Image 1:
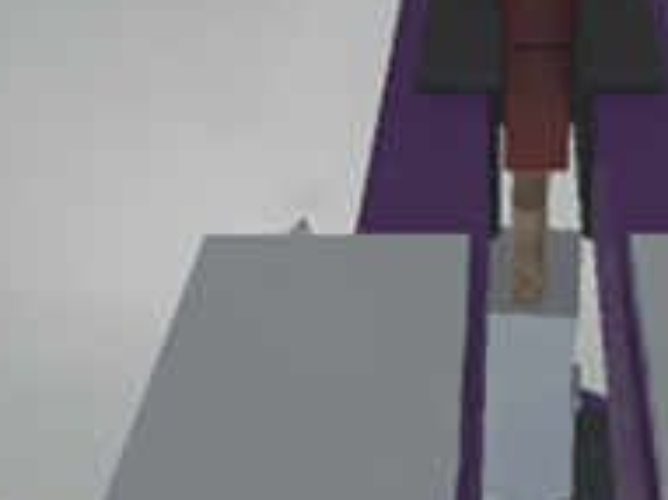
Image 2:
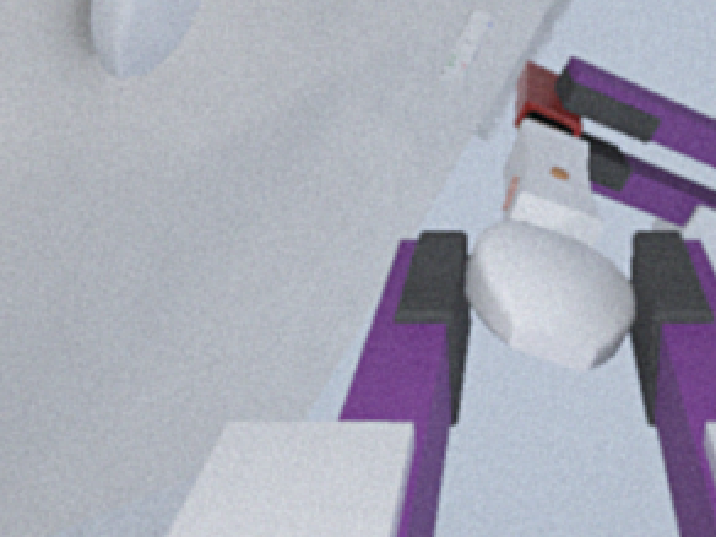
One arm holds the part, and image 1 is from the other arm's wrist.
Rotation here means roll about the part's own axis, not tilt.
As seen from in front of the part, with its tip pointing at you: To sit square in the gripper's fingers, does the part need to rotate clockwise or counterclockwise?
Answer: clockwise

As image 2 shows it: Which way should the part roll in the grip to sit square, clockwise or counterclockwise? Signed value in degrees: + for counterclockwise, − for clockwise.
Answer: 22

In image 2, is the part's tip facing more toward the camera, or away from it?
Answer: away

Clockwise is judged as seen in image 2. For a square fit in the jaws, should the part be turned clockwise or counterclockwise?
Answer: counterclockwise
